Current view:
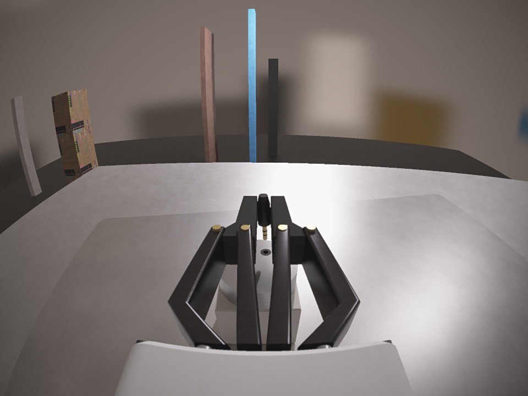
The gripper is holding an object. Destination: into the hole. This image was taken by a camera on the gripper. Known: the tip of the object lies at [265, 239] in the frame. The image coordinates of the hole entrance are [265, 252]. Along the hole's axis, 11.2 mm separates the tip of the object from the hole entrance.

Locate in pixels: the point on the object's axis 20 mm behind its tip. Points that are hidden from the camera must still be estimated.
[264, 216]
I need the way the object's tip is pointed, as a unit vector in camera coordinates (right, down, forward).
[0.04, 0.89, 0.45]
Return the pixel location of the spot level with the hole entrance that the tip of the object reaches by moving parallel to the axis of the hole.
[265, 251]
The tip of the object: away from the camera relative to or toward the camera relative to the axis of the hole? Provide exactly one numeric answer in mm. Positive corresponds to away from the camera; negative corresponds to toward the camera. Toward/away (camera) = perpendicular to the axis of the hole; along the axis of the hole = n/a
1.4
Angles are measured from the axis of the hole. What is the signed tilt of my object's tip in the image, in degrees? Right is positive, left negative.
2°
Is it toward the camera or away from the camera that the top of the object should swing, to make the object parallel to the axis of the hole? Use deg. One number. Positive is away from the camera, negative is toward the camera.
1
